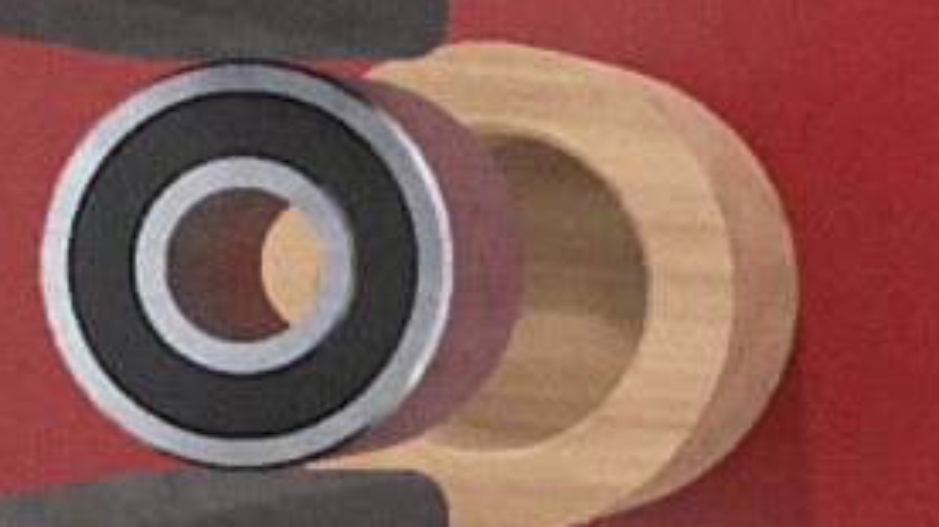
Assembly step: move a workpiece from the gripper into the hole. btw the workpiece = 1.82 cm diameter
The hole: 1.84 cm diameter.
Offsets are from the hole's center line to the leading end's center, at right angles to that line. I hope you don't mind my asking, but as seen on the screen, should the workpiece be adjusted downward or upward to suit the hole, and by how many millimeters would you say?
Downward, 1.5 mm
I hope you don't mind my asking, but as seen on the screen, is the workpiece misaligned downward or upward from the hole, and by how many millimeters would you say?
Upward, 1.5 mm
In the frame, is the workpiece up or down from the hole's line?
It's up from the line in the frame.
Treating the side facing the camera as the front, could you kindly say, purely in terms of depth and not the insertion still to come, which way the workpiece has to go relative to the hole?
Toward the back
